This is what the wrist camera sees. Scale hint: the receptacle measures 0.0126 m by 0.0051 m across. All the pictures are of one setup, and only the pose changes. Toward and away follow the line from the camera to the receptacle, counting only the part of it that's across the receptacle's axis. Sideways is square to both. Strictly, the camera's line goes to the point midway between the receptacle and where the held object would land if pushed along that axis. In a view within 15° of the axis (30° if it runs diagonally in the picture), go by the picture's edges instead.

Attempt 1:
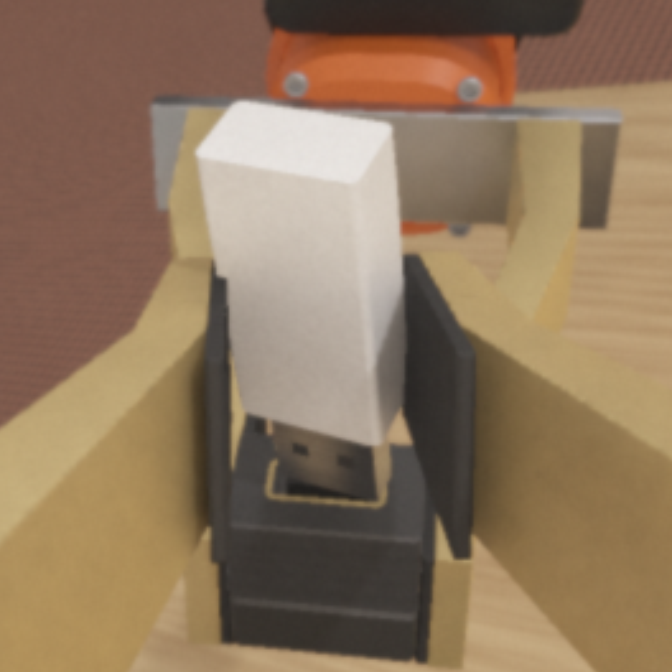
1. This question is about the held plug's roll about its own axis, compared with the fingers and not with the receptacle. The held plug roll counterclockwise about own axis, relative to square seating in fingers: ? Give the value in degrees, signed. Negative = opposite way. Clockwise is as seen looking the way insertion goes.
-26
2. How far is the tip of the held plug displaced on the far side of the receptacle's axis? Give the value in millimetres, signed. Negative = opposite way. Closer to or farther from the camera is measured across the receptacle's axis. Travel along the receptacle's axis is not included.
-3

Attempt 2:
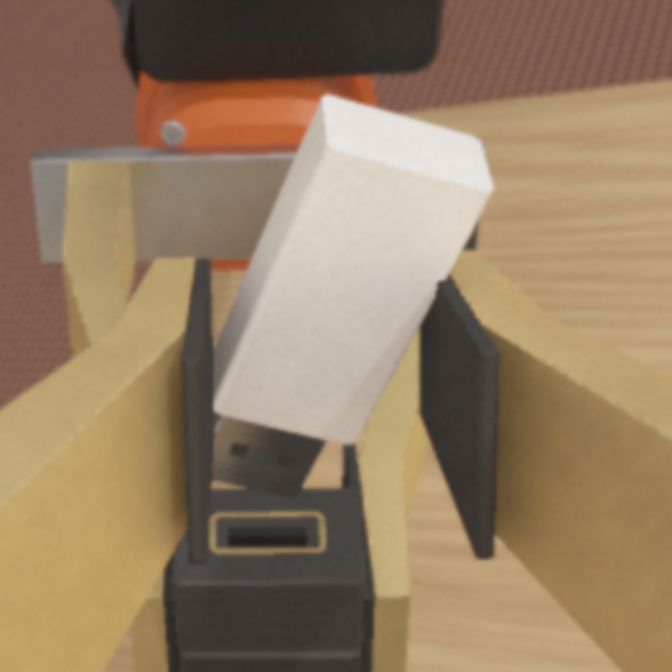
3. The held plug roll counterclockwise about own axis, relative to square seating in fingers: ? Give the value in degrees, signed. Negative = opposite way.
0
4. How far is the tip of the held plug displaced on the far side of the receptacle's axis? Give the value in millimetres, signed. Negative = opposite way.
-3

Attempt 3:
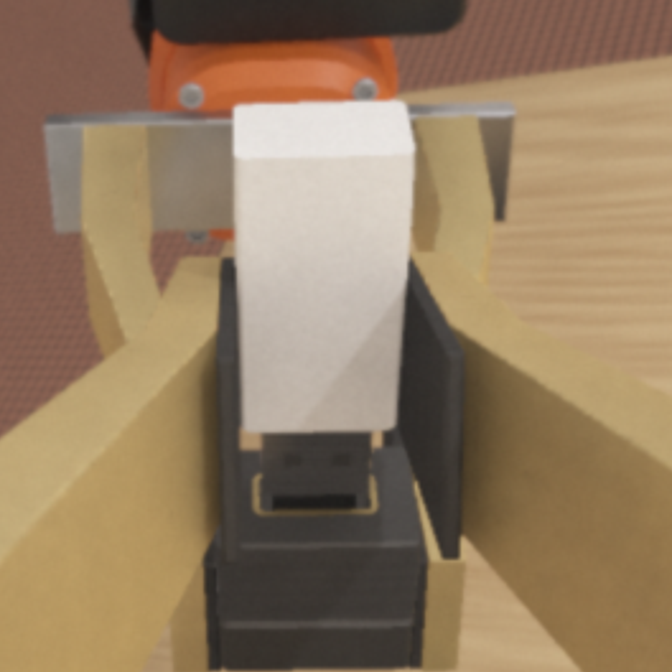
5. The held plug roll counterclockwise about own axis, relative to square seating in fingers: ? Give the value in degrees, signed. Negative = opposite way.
0
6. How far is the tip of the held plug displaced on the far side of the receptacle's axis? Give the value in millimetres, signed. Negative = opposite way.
0

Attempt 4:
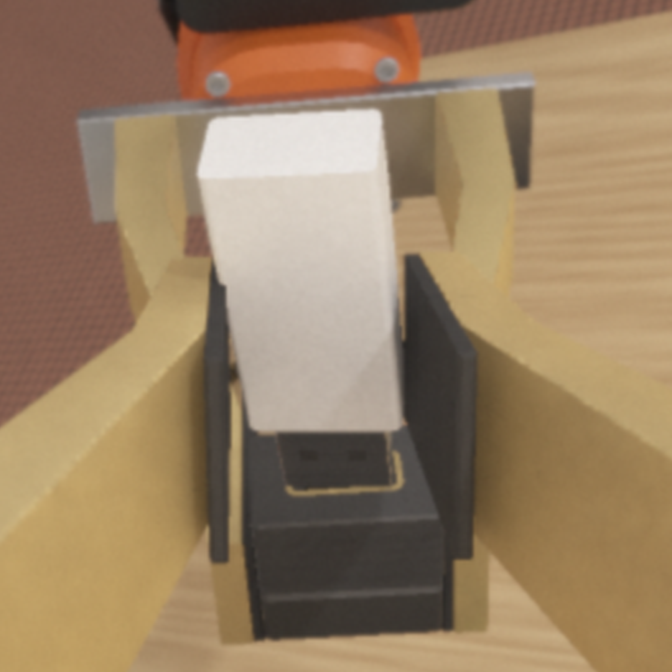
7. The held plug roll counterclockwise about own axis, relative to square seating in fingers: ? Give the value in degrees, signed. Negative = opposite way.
-8
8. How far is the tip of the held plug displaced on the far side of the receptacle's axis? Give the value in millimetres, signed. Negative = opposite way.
-7

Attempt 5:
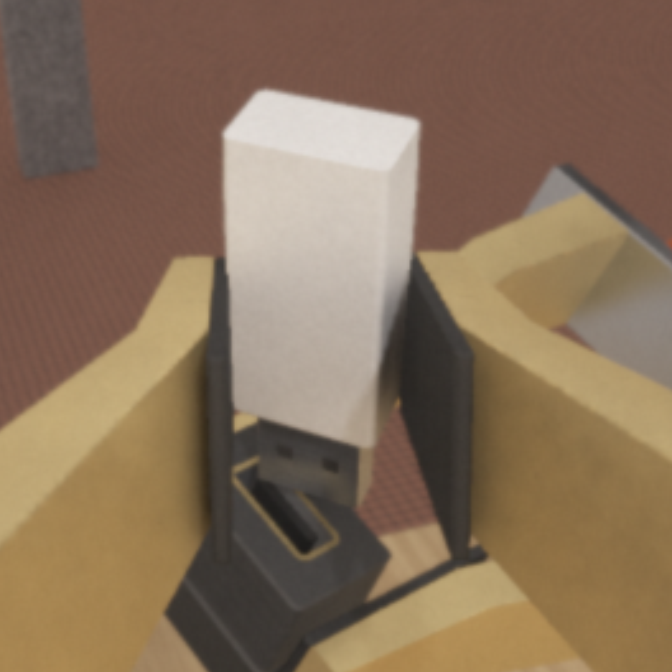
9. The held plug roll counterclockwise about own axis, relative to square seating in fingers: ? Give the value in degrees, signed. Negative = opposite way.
-24
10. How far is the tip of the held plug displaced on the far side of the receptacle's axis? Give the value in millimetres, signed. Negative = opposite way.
3

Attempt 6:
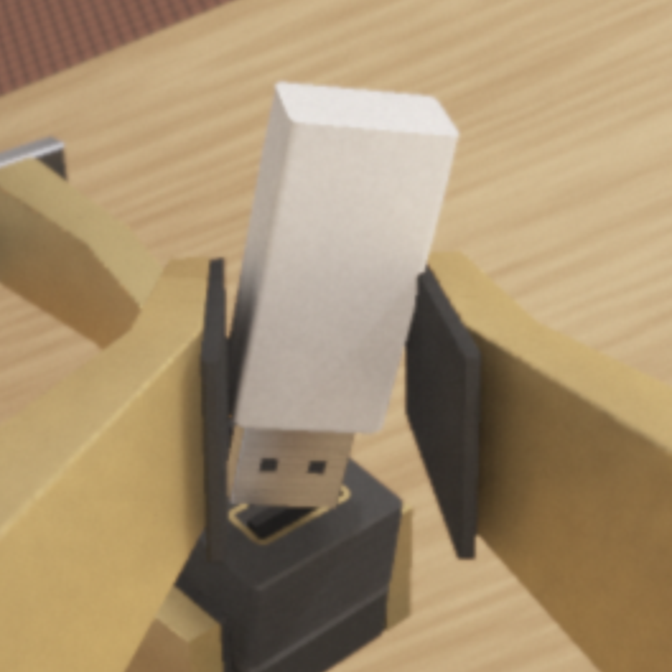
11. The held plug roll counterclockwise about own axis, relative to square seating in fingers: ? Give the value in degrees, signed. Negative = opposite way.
8
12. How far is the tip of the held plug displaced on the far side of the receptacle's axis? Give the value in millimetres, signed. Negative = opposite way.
-2
